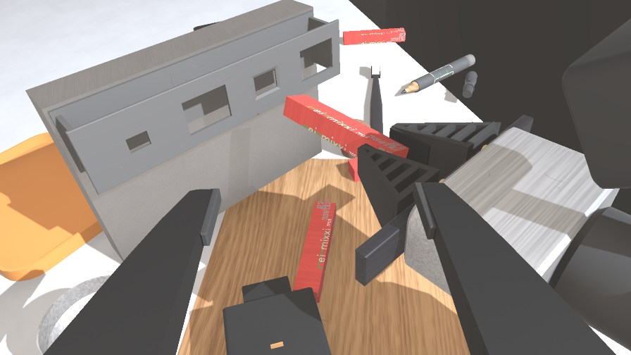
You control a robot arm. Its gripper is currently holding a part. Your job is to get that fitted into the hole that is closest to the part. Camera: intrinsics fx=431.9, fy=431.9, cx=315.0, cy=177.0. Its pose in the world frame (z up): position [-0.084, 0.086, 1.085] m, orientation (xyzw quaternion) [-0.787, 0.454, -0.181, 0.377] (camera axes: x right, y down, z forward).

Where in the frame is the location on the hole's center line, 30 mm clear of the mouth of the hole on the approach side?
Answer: (295, 98)
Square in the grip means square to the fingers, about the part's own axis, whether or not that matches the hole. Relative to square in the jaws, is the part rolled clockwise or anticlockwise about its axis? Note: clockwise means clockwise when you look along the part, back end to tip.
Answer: Clockwise
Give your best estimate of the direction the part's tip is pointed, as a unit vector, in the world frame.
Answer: [0.28, 0.96, 0.00]
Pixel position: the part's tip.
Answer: (294, 104)
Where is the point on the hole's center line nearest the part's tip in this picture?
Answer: (292, 96)
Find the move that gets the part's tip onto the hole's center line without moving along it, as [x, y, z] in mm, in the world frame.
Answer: [-0.6, 0.2, 5.9]
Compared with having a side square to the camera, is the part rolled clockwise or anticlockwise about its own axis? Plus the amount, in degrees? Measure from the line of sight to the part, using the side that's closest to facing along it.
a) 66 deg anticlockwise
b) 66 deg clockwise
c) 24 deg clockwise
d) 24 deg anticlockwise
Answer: d
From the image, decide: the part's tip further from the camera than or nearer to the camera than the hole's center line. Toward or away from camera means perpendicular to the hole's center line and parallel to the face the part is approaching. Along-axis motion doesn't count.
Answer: Further
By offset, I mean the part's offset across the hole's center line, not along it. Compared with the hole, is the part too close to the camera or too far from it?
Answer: Too far
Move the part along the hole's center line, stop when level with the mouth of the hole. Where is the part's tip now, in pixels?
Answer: (268, 90)
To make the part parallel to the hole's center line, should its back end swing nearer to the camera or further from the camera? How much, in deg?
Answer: 0 deg
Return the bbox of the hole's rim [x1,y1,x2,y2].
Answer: [254, 68, 278, 96]
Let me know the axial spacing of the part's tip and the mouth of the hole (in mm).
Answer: 27.2
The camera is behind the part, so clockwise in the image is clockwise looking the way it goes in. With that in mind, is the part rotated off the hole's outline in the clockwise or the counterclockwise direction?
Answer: It's rotated off in the clockwise direction.
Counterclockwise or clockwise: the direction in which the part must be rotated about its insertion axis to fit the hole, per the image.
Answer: counterclockwise
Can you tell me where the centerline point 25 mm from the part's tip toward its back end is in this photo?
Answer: (320, 118)
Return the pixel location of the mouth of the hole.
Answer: (266, 82)
